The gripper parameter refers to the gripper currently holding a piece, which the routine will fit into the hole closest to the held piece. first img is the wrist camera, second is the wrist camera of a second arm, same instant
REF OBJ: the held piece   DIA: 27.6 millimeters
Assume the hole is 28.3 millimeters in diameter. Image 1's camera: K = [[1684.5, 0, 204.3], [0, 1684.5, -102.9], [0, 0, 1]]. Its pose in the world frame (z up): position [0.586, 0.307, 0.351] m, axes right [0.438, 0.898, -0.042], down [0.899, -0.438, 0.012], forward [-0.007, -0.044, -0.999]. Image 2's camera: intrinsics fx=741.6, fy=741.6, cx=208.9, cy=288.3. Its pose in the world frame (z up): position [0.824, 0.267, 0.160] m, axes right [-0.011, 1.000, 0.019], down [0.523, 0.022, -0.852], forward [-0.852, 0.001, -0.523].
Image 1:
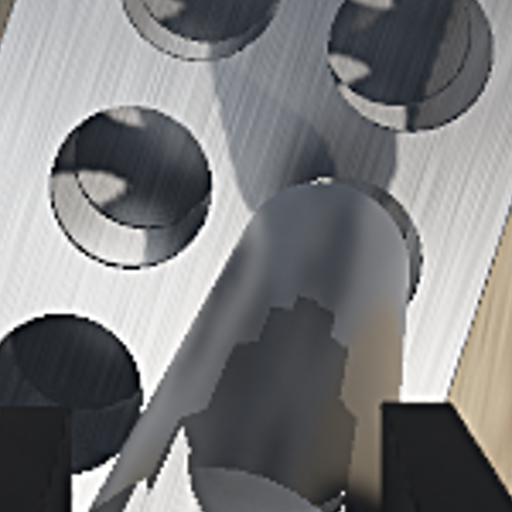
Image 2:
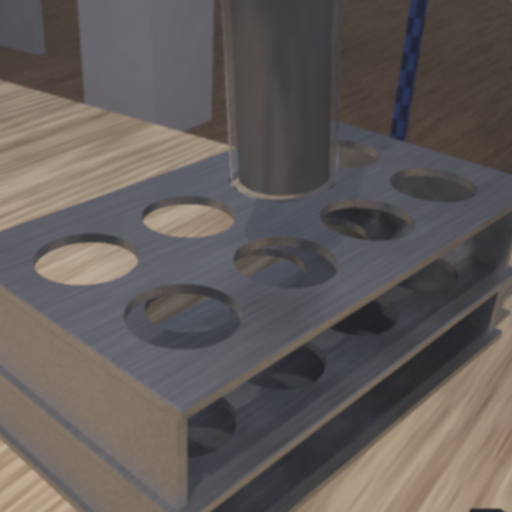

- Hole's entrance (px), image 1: (340, 259)
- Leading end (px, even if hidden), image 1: (322, 266)
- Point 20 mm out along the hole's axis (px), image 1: (344, 287)
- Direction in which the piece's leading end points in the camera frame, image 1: [0.14, -0.01, 0.99]
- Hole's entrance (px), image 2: (285, 261)
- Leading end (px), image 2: (283, 183)
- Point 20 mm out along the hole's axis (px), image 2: (291, 192)
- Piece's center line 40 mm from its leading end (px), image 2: (281, 22)
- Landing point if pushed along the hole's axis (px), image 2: (278, 252)
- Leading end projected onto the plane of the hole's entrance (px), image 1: (319, 239)

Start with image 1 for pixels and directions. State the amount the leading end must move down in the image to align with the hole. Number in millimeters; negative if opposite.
+3.4

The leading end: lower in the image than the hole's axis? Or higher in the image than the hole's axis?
Higher

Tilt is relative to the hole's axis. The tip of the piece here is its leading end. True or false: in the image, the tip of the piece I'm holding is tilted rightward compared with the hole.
True

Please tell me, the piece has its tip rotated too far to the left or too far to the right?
Too far to the right.

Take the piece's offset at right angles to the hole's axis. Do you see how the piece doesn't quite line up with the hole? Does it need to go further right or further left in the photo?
It needs to go further right.

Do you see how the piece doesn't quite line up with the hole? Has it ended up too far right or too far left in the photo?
It's ended up too far left.

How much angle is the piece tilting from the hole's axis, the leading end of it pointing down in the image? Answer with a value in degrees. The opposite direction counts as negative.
+0.2
